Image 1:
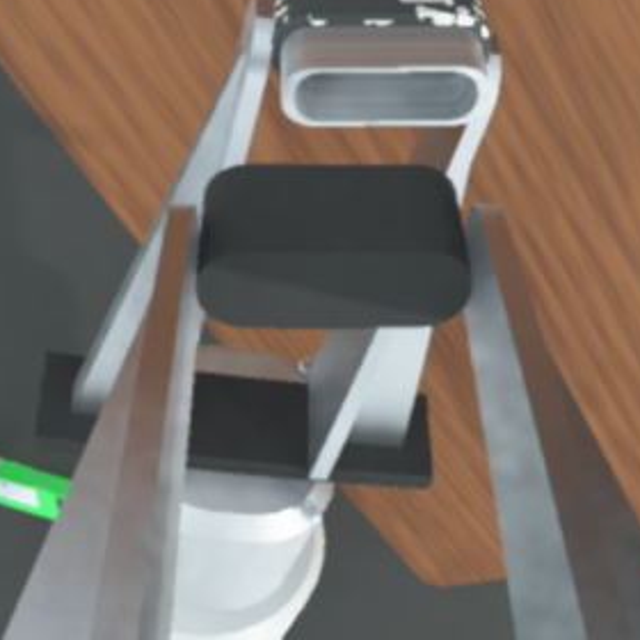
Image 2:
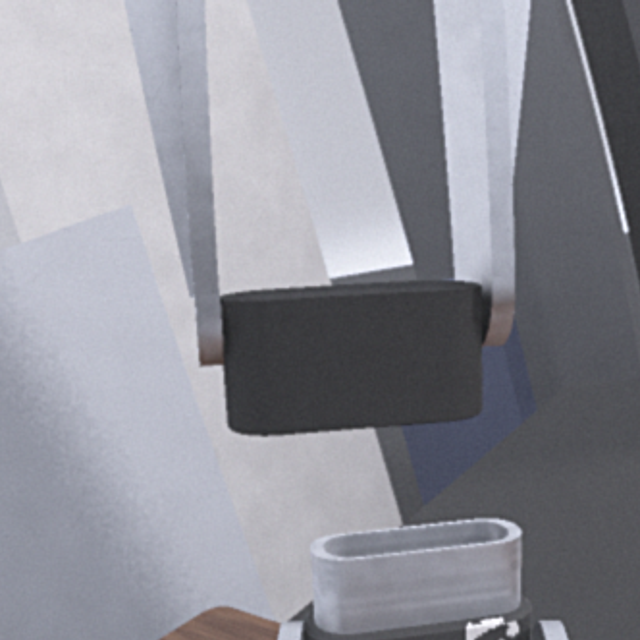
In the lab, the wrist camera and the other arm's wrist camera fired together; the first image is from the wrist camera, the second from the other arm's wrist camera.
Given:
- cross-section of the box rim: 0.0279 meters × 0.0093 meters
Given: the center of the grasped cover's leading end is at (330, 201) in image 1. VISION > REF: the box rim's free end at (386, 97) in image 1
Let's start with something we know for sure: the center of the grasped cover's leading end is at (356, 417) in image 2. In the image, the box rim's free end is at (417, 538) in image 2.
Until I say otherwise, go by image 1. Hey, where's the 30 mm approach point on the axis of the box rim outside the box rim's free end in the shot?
(405, 254)
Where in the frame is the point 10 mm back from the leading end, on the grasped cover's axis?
(332, 258)
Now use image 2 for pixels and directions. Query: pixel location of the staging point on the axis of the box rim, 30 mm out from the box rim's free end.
(411, 306)
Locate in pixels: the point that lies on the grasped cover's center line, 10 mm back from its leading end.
(352, 334)
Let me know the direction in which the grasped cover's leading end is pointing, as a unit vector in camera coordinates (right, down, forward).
[0.03, 0.95, 0.31]
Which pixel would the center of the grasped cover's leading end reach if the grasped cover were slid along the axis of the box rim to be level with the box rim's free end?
(361, 553)
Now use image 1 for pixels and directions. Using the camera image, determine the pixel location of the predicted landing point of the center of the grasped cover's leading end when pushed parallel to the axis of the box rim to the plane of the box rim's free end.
(326, 115)
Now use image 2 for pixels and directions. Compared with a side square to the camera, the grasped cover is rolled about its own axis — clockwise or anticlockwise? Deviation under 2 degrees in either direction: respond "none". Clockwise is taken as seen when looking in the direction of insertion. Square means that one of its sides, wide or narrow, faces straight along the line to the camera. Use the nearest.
Anticlockwise
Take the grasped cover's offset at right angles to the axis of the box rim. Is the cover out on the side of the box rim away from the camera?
No
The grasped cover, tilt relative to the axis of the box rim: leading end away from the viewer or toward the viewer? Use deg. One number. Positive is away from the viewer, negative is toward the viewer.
0.0
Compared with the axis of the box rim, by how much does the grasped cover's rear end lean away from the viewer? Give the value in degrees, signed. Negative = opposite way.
0.0
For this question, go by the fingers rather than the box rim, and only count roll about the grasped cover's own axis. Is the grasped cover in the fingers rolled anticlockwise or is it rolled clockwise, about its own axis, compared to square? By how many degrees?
0.0 degrees
